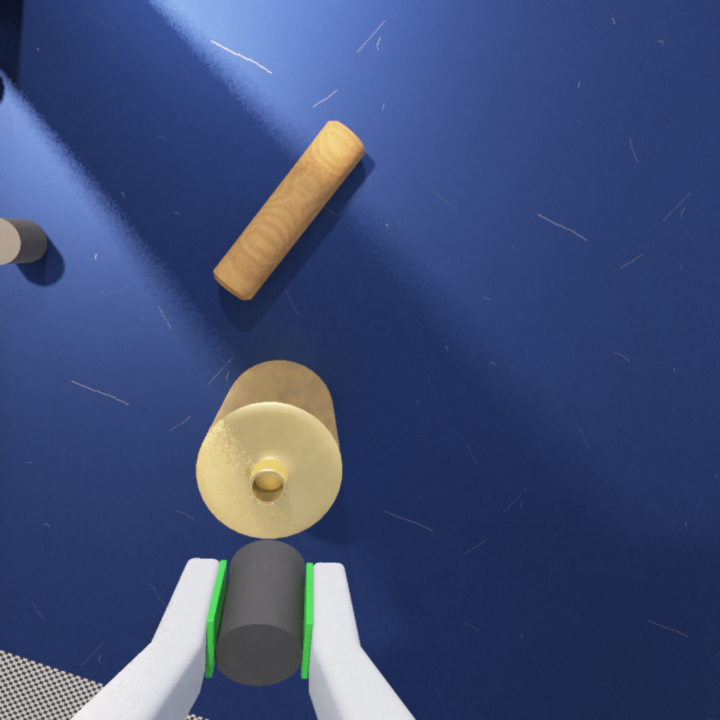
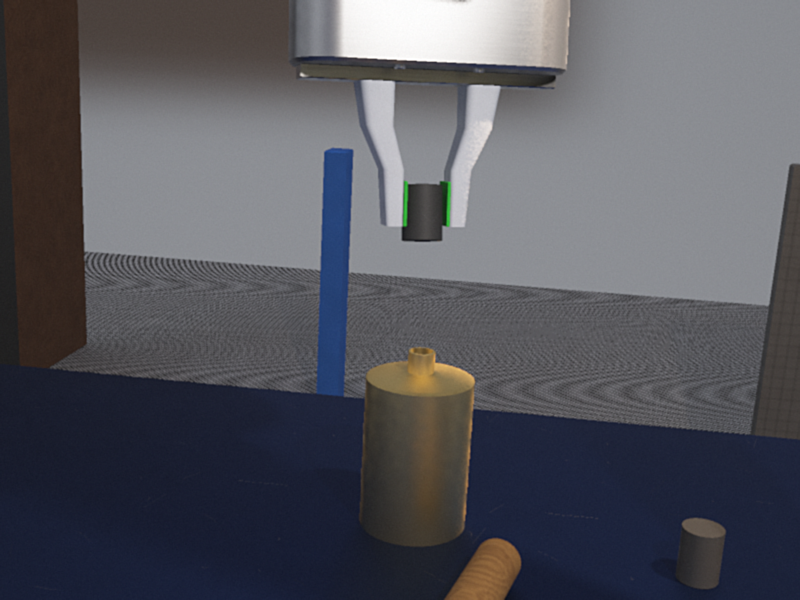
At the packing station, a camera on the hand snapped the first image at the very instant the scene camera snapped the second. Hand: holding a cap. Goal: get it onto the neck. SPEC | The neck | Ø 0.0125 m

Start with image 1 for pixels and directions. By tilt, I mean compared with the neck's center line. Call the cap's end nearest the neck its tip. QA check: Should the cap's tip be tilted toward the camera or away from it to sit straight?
The tip should be tilted 13° away from the camera.
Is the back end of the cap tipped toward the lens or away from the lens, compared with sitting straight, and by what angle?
Away from the lens, 13°
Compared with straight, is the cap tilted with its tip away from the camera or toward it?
It's tilted with its tip toward the camera.
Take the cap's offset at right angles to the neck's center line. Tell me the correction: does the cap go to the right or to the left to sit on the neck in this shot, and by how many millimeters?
To the left, 3.3 millimeters
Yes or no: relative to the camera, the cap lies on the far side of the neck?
No
